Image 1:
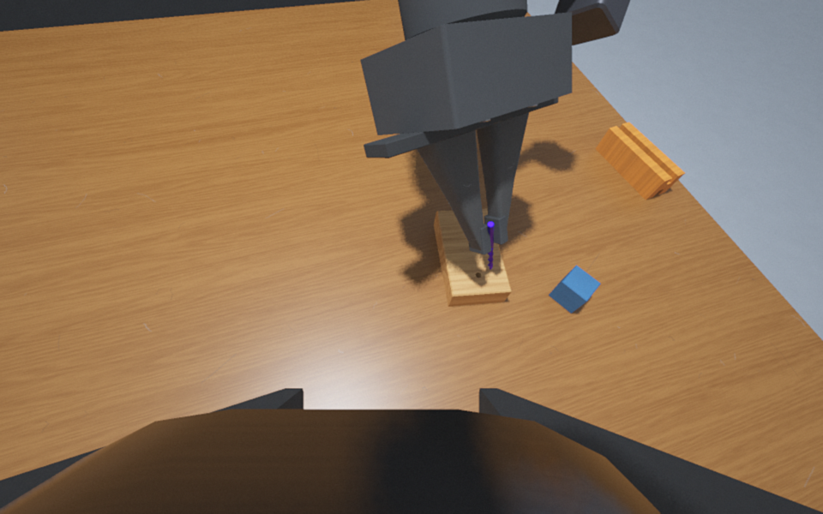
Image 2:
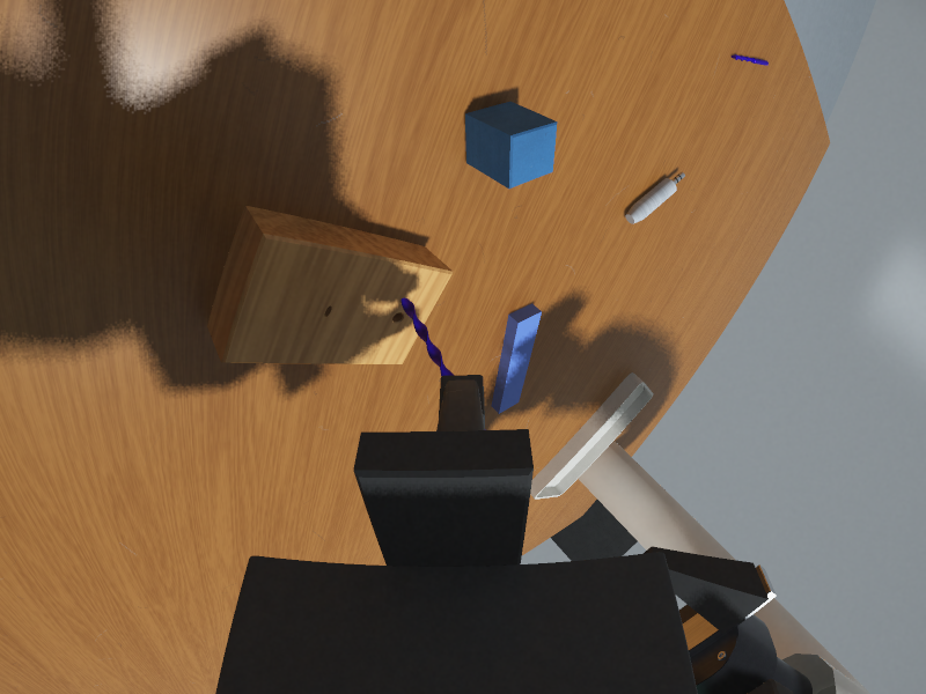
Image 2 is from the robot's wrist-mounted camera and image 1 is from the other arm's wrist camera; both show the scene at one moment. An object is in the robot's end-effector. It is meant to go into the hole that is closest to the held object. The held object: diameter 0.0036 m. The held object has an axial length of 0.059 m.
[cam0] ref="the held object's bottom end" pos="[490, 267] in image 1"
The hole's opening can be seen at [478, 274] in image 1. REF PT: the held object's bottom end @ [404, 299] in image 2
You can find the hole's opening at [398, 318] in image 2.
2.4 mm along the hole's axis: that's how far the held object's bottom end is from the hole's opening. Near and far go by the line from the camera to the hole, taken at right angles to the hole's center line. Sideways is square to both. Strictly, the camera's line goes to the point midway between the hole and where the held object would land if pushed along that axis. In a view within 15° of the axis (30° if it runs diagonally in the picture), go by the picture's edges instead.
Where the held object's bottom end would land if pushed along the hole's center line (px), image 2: [400, 295]
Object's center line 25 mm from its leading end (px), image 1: [490, 251]
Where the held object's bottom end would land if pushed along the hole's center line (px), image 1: [489, 269]
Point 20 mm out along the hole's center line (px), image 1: [485, 260]

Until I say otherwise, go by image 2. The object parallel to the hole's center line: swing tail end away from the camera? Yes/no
No

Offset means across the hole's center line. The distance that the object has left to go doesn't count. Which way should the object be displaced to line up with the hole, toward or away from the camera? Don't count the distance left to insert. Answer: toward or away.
away

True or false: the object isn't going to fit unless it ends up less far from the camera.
False
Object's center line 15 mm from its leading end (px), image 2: [425, 337]
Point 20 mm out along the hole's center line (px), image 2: [431, 355]

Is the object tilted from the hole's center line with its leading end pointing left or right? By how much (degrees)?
12 degrees right

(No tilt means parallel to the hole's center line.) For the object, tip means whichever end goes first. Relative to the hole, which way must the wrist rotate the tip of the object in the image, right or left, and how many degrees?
Left, 12 degrees

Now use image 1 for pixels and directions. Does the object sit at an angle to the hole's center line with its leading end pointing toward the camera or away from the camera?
Away

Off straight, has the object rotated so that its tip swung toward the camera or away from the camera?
Away from the camera
